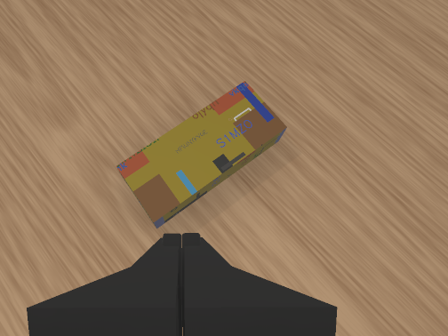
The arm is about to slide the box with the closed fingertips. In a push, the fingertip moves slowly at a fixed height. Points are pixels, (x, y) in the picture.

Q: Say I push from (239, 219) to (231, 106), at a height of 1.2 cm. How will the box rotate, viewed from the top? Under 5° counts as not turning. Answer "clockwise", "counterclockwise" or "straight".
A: counterclockwise
